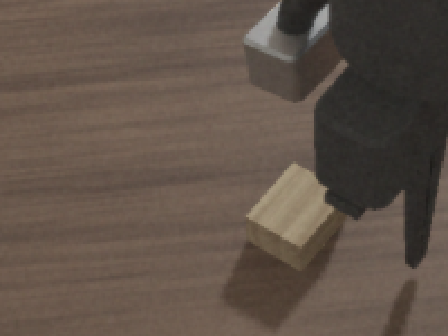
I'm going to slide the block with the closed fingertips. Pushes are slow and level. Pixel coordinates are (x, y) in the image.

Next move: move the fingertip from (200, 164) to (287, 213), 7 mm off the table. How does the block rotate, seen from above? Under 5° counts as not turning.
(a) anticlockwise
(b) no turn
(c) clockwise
b
